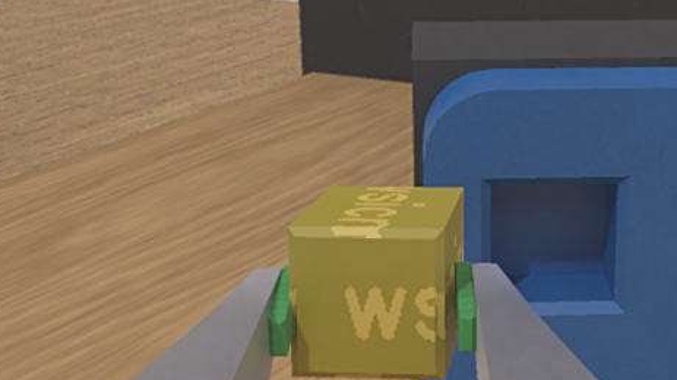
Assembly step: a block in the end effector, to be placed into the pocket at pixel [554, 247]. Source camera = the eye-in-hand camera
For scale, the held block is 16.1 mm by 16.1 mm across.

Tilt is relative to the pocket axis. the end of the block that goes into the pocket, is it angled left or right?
right
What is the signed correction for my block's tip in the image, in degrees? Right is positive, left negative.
-6°
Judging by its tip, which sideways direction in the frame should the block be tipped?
Left
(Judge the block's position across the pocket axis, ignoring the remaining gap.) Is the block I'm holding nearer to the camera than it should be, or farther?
It's nearer than it should be.
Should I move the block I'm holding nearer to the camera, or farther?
I should move it farther.
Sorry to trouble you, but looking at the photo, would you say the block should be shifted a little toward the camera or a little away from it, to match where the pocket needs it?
away
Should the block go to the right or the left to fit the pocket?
It should go to the right.
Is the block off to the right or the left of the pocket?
It's off to the left.
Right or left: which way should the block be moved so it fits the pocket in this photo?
right
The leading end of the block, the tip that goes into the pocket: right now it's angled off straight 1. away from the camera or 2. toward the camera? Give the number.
1
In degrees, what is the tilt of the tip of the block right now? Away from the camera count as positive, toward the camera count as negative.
+9°
